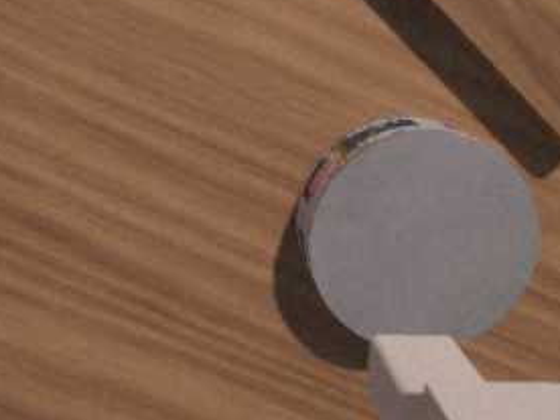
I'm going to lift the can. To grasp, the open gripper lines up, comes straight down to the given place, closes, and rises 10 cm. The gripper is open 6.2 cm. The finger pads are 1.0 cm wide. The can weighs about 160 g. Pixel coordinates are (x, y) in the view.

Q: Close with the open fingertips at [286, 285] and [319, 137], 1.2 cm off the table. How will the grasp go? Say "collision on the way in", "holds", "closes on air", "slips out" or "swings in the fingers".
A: slips out
